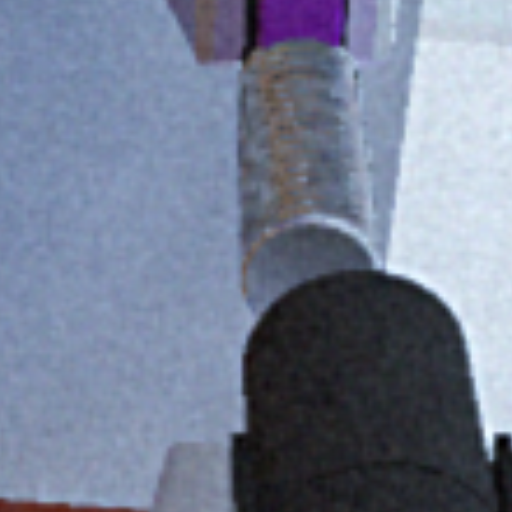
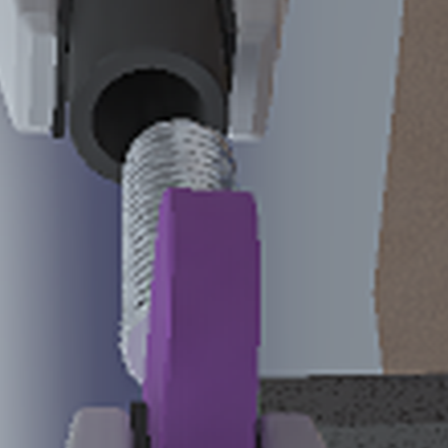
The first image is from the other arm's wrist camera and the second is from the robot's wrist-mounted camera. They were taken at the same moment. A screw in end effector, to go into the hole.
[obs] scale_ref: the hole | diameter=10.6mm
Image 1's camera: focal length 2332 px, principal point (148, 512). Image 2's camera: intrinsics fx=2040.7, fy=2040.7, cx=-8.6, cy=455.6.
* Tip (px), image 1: (310, 280)
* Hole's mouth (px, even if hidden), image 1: (354, 362)
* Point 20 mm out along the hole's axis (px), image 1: (335, 205)
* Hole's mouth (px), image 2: (148, 120)
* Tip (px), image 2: (179, 167)
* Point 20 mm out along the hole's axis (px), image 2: (155, 235)
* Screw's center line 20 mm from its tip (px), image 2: (183, 292)
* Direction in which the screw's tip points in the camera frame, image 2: [0.06, -0.61, 0.79]
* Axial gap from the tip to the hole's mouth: 9.2 mm
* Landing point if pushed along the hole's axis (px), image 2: (175, 116)
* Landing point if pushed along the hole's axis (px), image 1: (318, 356)
